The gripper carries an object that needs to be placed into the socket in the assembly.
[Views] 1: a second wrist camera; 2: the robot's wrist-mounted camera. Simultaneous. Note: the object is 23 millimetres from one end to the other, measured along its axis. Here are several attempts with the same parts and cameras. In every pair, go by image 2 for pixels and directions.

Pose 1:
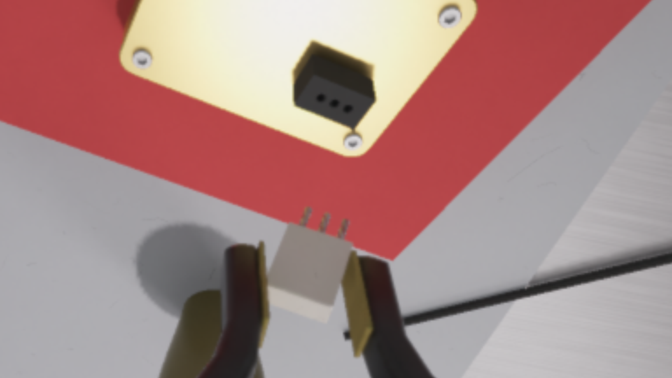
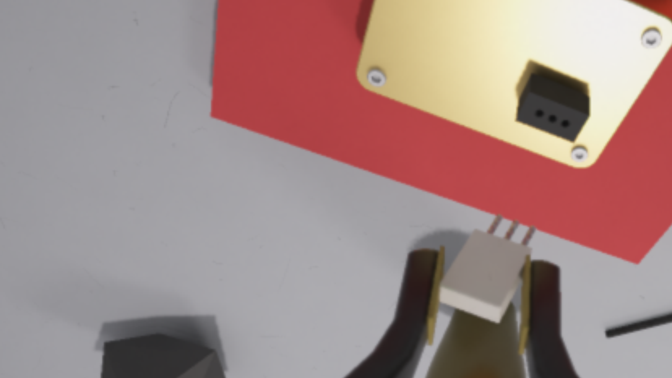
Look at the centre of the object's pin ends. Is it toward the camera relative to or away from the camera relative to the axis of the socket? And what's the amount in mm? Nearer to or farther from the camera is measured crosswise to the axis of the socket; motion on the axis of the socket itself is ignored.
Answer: Toward, 8.1 mm
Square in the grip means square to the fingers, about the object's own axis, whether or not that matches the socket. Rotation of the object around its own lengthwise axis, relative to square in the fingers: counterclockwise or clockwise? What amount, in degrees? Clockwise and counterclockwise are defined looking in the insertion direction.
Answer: 0°
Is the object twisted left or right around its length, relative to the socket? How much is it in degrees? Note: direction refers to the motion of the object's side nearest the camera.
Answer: Left, 17°
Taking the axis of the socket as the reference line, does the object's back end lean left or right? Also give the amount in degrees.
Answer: Left, 17°
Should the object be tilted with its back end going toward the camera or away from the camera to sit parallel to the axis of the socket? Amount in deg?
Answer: Away, 3°
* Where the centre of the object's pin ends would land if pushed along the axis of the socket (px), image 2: [530, 88]

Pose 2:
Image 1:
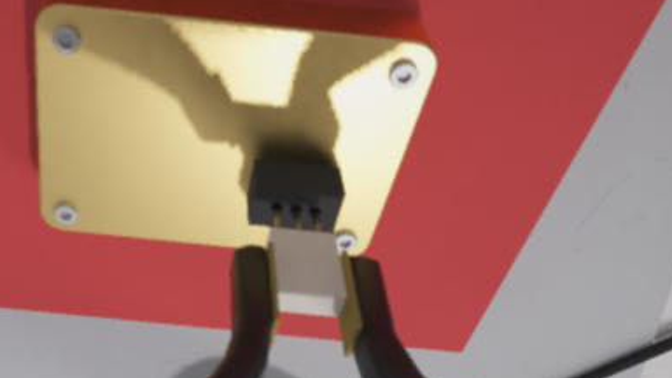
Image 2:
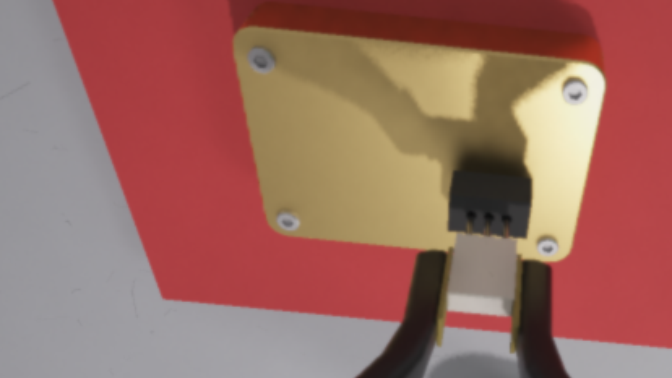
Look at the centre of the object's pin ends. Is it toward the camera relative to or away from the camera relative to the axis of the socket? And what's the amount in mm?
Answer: 0.0 mm
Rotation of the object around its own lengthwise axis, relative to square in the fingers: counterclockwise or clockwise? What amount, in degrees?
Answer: 0°
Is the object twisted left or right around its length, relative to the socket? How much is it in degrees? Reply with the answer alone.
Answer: 0°
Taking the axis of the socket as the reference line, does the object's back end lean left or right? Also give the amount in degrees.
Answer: 0°
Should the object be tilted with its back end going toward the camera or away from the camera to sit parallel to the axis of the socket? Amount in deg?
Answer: 0°
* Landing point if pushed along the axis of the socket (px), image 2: [488, 217]

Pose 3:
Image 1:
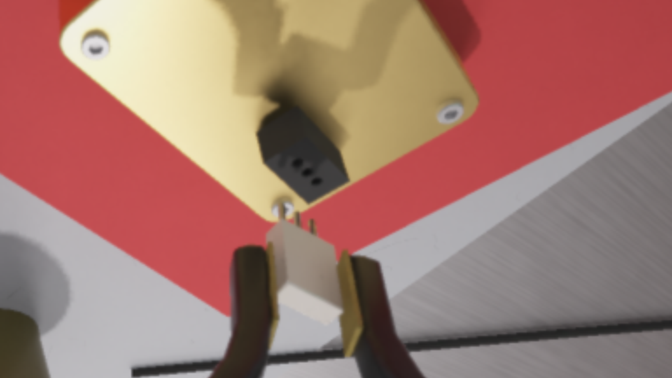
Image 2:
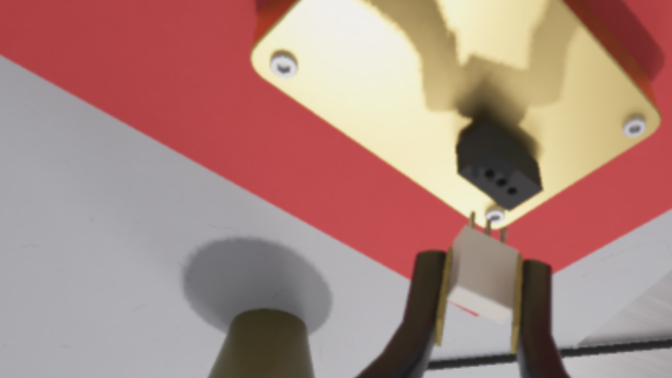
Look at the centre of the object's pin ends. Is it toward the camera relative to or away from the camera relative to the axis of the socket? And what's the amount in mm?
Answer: Away, 2.4 mm
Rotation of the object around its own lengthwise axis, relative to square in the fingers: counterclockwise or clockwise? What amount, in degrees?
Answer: Clockwise, 26°
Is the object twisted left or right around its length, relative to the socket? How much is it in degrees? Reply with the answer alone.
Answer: Left, 19°
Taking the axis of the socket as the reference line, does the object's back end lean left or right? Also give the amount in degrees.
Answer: Left, 7°
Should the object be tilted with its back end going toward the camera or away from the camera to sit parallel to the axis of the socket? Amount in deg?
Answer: Away, 11°
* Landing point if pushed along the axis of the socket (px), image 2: [485, 192]
